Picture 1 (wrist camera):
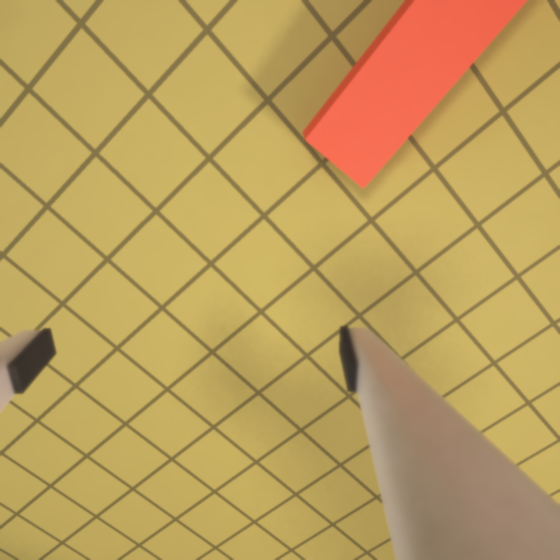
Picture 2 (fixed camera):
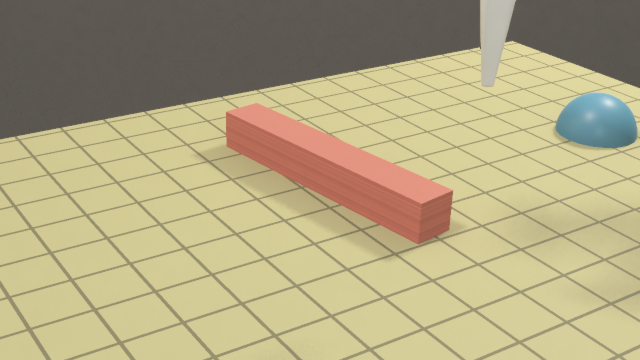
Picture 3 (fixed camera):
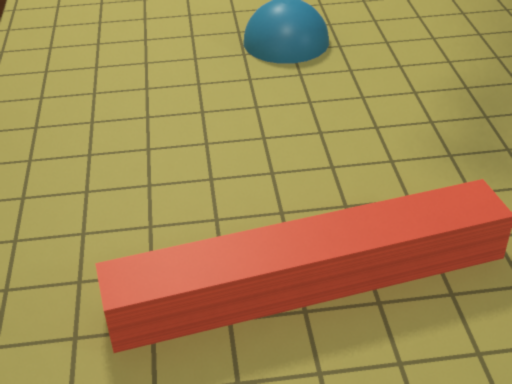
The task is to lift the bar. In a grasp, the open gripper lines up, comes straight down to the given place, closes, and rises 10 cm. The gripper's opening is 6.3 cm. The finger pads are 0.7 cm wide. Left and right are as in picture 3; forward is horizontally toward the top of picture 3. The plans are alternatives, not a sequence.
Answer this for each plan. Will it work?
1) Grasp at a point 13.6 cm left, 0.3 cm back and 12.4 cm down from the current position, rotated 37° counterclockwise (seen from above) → No.
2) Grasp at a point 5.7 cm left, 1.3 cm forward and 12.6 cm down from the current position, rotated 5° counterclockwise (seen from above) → No.
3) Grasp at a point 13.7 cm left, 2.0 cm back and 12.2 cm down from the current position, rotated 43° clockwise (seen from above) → Yes.
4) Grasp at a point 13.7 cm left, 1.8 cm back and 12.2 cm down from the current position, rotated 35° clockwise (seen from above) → Yes.
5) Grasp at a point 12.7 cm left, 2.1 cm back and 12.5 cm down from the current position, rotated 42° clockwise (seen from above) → Yes.
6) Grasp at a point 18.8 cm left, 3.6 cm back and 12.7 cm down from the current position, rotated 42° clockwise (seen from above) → Yes.
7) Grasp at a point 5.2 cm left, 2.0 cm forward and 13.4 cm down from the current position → No.
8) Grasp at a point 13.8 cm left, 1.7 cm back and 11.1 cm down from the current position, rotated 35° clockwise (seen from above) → Yes.
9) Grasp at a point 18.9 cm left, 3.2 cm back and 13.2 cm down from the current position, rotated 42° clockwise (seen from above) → Yes.
